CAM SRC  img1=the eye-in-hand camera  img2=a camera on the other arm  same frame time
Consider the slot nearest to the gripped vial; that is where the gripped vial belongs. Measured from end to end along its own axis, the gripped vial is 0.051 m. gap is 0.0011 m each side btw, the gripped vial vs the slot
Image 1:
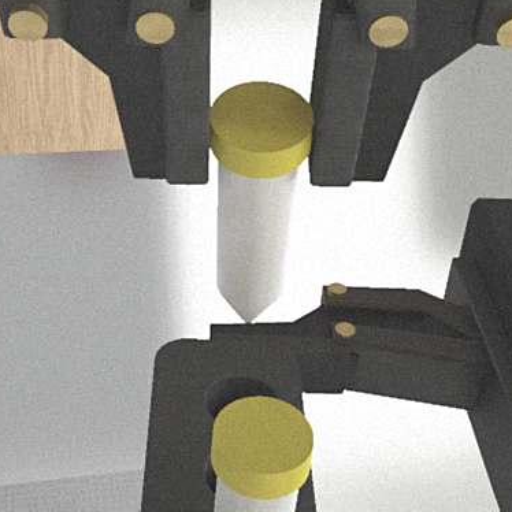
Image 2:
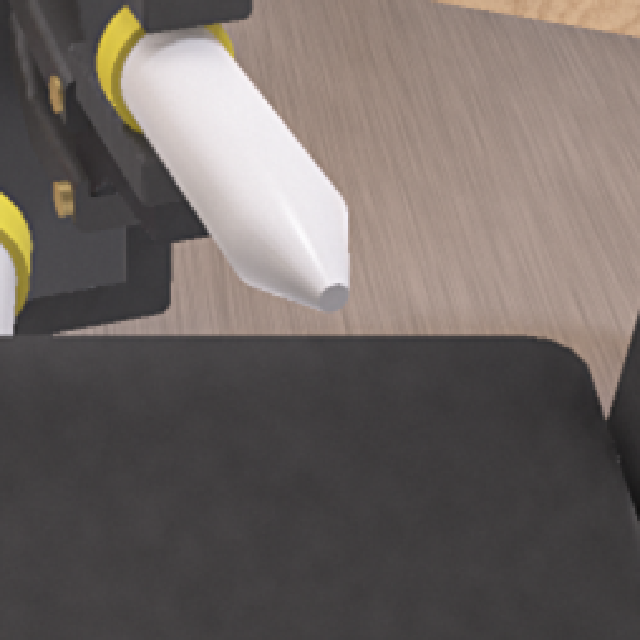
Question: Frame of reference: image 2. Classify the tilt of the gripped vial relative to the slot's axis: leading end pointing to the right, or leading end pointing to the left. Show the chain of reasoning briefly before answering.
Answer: Leading end at (333, 298)
50 mm back along its center line: (161, 58)
If it were straight, that would be at (291, 28)
The difference has a component of 133.1 px to the left
At about 8.89 px/mm, that's 133.1 / 8.89 = 15.0 mm
Its rear end leans asin(15.0 / 50) = 17° that way, so its leading end points to the right
So: Right
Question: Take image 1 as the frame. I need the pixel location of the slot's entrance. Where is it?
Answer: (242, 401)
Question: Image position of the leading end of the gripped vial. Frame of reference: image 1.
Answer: (248, 315)
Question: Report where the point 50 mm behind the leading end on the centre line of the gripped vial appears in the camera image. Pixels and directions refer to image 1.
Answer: (261, 120)
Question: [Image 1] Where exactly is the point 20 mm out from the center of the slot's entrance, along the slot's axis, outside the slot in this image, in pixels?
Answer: (250, 322)
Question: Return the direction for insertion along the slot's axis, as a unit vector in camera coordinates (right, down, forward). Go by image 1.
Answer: [-0.06, 0.86, 0.51]
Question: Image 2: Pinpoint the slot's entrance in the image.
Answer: (349, 447)
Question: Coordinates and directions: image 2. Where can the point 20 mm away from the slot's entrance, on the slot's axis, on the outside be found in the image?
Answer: (327, 299)
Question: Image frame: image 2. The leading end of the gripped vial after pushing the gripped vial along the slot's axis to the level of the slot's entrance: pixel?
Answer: (357, 452)
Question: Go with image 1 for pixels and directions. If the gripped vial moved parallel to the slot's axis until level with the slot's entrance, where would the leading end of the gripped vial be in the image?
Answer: (239, 398)
